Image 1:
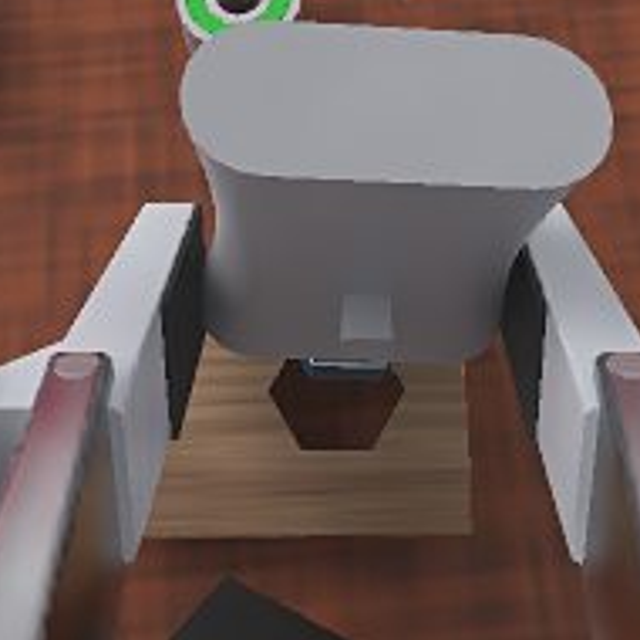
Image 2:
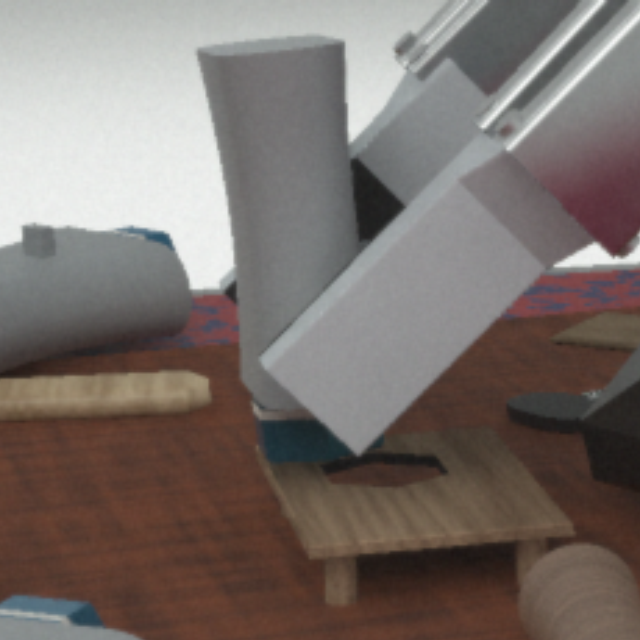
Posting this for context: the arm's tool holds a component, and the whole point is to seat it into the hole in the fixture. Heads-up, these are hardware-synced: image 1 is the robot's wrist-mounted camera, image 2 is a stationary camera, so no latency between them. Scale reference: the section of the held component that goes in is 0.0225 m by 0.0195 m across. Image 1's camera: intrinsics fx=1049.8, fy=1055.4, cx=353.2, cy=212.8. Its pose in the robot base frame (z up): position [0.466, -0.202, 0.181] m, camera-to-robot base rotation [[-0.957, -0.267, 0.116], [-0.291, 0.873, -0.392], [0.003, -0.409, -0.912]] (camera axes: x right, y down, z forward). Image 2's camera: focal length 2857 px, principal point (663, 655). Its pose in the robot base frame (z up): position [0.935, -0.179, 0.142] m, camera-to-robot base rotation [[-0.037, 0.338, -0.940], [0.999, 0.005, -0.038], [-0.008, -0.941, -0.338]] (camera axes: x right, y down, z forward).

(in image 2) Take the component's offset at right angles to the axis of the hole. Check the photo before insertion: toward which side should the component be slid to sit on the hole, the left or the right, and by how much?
The right, 10.1 mm
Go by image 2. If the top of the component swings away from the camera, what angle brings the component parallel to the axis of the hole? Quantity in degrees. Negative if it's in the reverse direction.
-5
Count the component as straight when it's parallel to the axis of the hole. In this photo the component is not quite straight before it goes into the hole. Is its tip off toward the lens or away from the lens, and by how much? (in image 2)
Toward the lens, 5°
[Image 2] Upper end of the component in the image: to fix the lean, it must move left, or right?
right
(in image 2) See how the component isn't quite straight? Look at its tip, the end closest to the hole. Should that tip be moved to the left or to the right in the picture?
Left
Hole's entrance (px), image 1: (336, 390)
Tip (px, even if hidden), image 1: (344, 325)
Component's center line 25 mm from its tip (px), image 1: (361, 260)
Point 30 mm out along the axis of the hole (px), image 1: (333, 334)
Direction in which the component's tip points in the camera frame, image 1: [-0.10, 0.47, 0.88]
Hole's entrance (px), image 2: (384, 469)
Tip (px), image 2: (321, 449)
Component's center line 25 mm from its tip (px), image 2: (302, 299)
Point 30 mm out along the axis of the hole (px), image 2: (376, 291)
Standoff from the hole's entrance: 3.8 mm
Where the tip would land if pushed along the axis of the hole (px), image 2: (322, 471)
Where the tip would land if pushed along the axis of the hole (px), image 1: (345, 332)
